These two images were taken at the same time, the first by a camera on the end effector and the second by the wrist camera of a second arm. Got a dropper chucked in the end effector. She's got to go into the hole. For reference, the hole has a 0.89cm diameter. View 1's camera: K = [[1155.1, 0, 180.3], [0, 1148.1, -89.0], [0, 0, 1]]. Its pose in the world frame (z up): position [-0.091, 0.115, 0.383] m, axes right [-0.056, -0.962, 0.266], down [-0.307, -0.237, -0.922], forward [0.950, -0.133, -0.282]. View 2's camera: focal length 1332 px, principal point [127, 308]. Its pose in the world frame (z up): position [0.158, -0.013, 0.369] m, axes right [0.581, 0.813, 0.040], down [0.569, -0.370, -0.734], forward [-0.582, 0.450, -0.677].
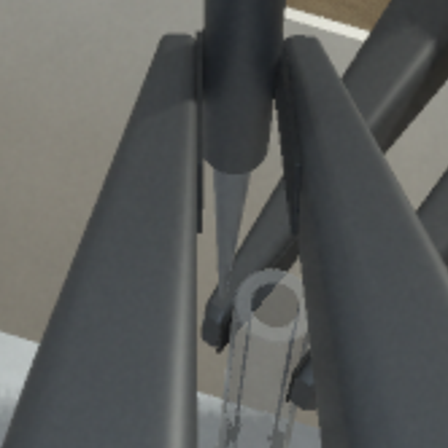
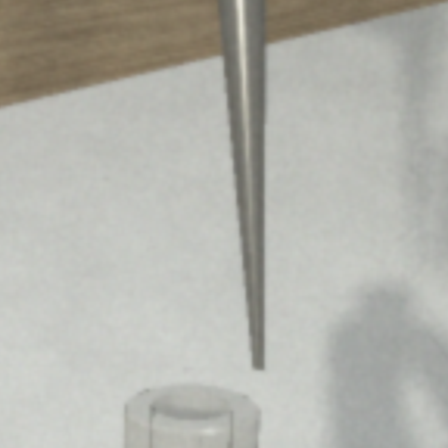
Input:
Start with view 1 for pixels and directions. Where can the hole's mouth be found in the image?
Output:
[275, 304]
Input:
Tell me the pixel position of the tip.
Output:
[222, 296]
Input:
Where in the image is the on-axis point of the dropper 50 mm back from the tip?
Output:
[233, 158]
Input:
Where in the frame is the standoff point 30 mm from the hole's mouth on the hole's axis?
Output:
[291, 205]
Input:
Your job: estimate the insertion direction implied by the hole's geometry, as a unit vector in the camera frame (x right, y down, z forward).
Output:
[-0.03, 0.76, 0.65]
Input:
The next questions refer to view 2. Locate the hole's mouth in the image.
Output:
[191, 405]
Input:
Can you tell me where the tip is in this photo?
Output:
[258, 369]
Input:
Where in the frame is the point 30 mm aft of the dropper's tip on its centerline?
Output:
[246, 101]
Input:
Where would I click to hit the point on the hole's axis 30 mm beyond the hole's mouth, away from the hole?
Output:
[197, 132]
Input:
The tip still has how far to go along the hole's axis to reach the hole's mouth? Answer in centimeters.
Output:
0.2 cm
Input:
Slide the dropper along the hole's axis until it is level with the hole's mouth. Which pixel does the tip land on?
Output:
[258, 388]
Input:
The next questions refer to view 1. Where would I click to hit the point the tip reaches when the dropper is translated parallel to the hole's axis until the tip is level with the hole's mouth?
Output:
[222, 303]
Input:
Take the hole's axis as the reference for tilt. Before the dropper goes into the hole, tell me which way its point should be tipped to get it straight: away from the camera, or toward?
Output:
Toward
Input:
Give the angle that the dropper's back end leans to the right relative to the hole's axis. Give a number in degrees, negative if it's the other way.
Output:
0
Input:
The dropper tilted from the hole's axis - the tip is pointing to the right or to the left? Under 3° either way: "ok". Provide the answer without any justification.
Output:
ok
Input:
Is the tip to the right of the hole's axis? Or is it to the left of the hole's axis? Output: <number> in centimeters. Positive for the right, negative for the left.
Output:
-1.0
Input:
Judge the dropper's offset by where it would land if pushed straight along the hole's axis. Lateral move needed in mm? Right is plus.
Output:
10 mm
